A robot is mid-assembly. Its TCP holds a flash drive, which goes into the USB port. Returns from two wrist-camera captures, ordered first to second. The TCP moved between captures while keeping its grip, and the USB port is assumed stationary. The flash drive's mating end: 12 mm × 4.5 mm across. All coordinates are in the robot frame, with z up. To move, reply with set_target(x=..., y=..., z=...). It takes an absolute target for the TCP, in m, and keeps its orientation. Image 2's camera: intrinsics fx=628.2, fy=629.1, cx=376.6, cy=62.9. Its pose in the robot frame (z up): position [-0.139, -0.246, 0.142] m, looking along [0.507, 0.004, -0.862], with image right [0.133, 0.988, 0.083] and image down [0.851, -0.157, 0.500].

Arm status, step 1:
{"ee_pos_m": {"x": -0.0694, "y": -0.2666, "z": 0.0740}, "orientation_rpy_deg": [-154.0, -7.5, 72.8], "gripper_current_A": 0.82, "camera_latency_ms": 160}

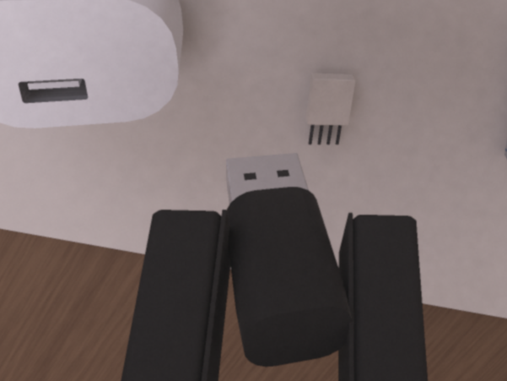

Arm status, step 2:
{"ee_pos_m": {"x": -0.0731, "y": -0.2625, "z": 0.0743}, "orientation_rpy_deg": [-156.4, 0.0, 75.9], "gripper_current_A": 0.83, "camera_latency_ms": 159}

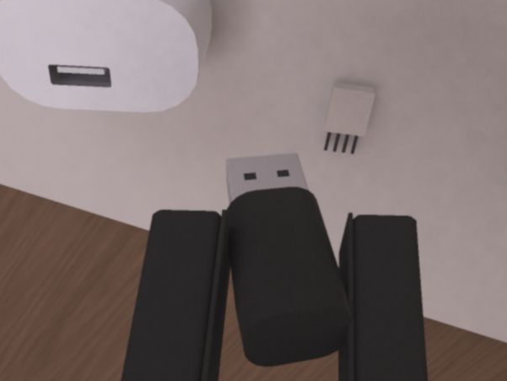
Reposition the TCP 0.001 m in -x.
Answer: set_target(x=-0.0741, y=-0.2625, z=0.0743)
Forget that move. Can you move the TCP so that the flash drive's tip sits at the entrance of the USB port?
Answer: set_target(x=-0.0768, y=-0.3042, z=0.0382)
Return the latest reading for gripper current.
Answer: 0.83 A
